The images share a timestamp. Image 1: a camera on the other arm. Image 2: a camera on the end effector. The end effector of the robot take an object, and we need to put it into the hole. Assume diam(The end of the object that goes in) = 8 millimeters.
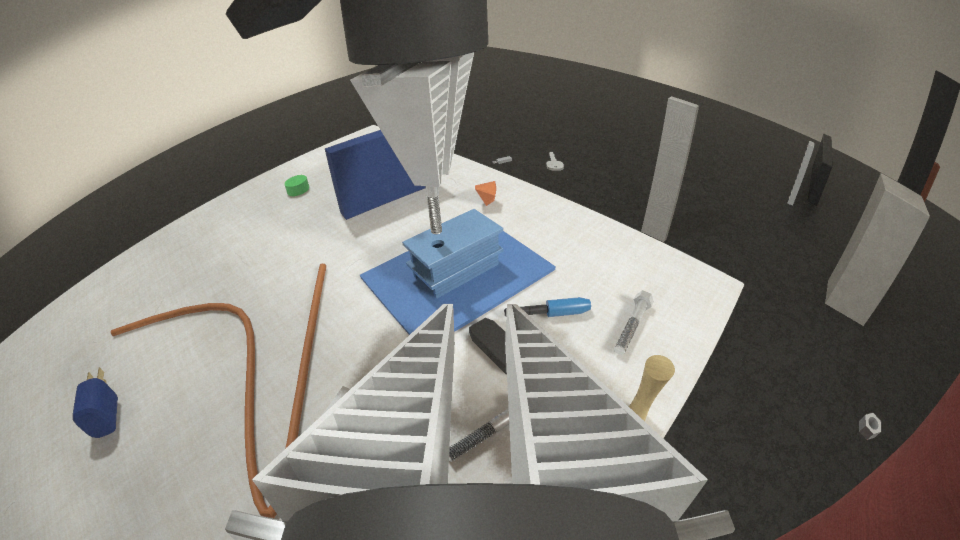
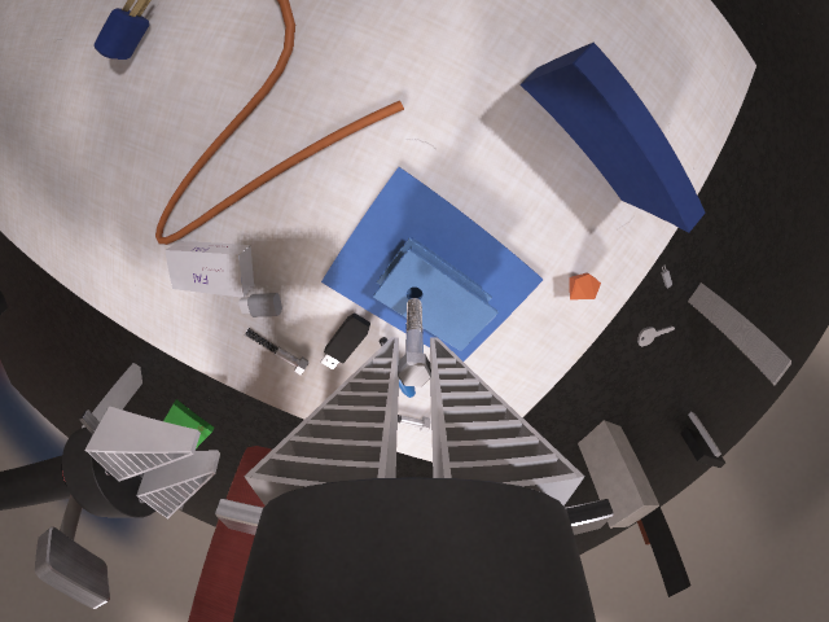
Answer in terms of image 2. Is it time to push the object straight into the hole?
Yes. It's lined up and straight, so guide it straight in.
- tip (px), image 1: (436, 231)
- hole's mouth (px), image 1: (437, 243)
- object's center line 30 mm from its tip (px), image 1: (432, 193)
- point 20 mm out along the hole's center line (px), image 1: (435, 220)
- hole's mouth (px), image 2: (414, 294)
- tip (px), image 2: (414, 304)
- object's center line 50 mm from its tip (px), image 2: (414, 365)
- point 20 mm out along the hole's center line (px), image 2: (414, 312)
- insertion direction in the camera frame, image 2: [0.00, -0.51, 0.86]
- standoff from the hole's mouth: 10.8 mm
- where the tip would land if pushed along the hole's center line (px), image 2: (414, 294)
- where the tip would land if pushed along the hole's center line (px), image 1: (438, 243)
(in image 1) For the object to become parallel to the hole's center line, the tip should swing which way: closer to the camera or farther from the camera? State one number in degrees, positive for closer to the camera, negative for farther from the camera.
0.1
